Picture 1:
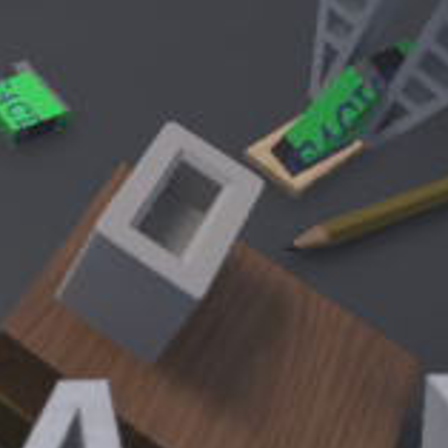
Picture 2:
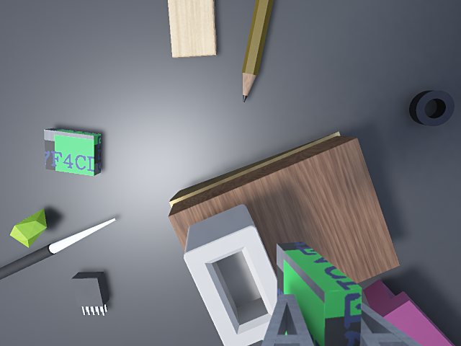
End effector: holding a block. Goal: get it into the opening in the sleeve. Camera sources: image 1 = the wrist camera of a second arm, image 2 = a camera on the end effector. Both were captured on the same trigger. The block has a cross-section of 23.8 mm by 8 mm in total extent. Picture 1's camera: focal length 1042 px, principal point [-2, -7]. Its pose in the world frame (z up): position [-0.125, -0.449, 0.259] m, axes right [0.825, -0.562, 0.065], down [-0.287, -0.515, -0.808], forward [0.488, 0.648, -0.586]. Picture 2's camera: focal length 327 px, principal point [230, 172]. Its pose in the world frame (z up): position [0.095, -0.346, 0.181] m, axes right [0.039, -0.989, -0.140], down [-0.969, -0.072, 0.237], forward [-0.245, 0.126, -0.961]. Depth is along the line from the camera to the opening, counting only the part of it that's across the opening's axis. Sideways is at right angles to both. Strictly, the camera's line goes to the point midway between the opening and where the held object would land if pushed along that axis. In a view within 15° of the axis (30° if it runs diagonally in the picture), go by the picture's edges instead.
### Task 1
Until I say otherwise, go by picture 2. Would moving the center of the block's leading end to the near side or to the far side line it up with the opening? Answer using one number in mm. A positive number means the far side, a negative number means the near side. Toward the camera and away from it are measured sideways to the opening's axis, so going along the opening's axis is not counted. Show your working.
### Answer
Picture 2: leading end at [289, 282], opening at [241, 291]
Picture 1: leading end at [310, 148], opening at [184, 202]
Let g be the gap along the axis, d the offset away from picture 2's camera, and s the offset to the right in picture 2
s ≈ 16.2 mm
In picture 2 it looks 0.5 mm out along the axis: 0.49 g + 0.86 d - 0.11 s = 0.5
In picture 1 it looks 26.8 mm out along the axis: 0.69 g - 0.73 d - 0.04 s = 26.8
Solving: g = 26.6 mm, d = -12.5 mm
=> 12.5
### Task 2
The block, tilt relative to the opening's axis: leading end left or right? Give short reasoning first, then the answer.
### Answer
Leading end at [289, 282]
20 mm back along its center line: [319, 318]
If it were straight, that would be at [311, 323]
The difference has a component of 8.9 px right
At about 4.29 px/mm, that's 8.9 / 4.29 = 2.1 mm
Its back end leans asin(2.1 / 20) = 6° that way, so its leading end points left
=> left
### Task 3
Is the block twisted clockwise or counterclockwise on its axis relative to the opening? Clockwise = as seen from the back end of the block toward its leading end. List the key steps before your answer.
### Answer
Across its leading end, its midline runs from [276, 283] to [302, 281]
Matched to the opening, that would run from [277, 288] to [301, 276]
So it's rolled about 21° clockwise
=> clockwise
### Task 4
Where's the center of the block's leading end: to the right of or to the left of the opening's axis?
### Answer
right
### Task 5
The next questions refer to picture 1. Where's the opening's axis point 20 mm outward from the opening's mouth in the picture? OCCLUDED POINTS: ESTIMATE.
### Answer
[217, 153]
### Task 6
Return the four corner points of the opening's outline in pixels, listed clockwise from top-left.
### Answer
[185, 154], [227, 182], [183, 255], [138, 225]
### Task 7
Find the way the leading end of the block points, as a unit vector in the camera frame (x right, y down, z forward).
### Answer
[-0.36, 0.66, 0.67]
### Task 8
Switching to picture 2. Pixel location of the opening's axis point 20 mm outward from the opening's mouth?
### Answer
[247, 323]
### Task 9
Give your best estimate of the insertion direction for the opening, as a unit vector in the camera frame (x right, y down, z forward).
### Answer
[-0.07, -0.15, 0.99]
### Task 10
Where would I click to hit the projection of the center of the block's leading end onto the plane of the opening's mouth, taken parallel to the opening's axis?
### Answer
[271, 247]
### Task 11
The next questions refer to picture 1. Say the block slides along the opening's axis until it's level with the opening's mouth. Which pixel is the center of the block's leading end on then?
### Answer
[261, 213]
